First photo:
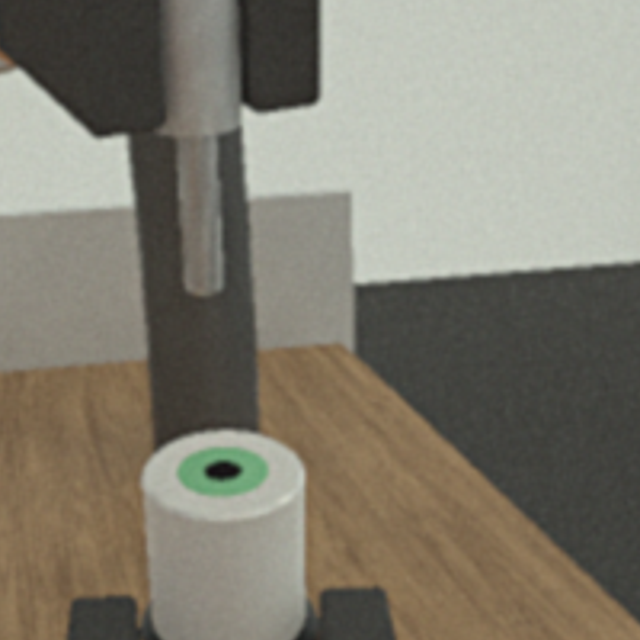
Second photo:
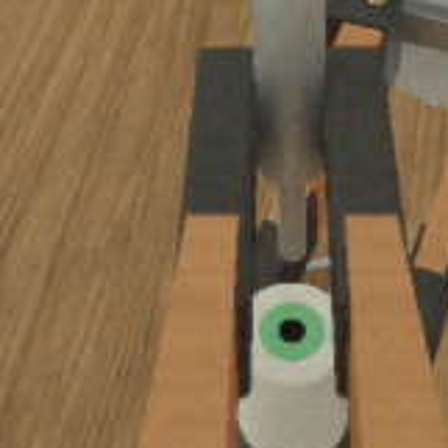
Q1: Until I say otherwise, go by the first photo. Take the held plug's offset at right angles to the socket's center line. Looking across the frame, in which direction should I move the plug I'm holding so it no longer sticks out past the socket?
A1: To the right.

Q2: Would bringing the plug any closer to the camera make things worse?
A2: No

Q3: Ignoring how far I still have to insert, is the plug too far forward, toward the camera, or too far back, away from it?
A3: It's too far back.

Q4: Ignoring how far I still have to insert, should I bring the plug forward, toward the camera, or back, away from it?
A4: I should bring it forward.
